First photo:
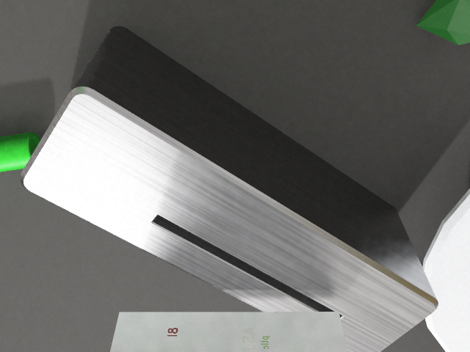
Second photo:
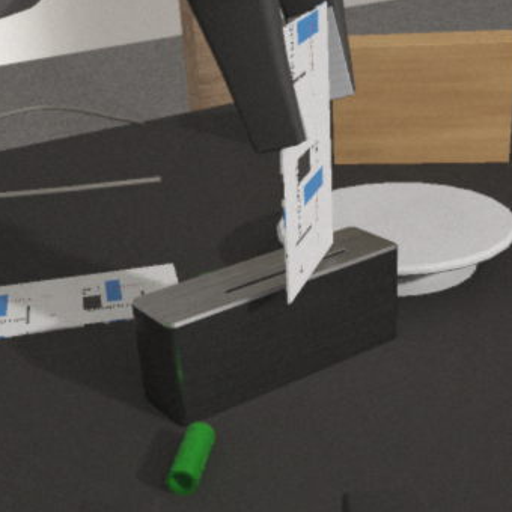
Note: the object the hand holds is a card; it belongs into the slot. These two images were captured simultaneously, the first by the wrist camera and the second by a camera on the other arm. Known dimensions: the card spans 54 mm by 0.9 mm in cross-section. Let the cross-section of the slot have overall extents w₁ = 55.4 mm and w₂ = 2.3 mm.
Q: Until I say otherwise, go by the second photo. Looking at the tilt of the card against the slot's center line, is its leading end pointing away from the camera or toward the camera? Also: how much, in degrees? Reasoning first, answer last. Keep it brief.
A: If it were straight, the card would be seen about 66° from end-on
It's seen about 66° from end-on
Its rear end leans 66 - 66 = 0°
So: 0 degrees
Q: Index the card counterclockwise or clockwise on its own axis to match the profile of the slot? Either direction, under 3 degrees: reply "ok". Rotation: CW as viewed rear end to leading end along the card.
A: clockwise
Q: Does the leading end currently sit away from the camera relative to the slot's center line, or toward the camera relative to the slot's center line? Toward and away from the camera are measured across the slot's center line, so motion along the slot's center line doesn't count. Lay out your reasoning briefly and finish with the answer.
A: The second photo: leading end at (311, 271), slot at (288, 269)
The first photo: leading end at (229, 312), slot at (254, 272)
Let g be the gap along the axis, d the offset away from the second photo's camera, and s the offset to the right in the second photo
s ≈ 8.3 mm
In the second photo it looks -1.1 mm out along the axis: 0.92 g + 0.4 d - 0.01 s = -1.1
In the first photo it looks -6.7 mm across the axis (right is positive): 0.97 d + 0.24 s = -6.7
Solving: g = 2.8 mm, d = -9.0 mm
So: toward
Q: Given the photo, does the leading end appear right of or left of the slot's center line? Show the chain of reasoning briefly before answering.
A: Leading end at (311, 271), slot at (288, 269)
Gap along the axis ≈ 2.8 mm
Pushed straight in, it lands at (312, 278)
Its miss has a component of 23.1 px right
Scale that way ≈ 2.76 px/mm
Offset = 23.1 / 2.76 = 8.4 mm
So: right
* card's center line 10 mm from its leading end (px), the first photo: (229, 345)
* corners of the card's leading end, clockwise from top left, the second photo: (329, 244), (331, 244), (291, 302), (289, 301)
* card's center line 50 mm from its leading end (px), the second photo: (306, 131)
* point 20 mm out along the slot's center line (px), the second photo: (285, 217)
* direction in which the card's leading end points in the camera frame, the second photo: [0.06, 0.86, 0.50]
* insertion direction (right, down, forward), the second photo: [0.06, 0.86, 0.50]
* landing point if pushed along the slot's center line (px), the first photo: (229, 304)
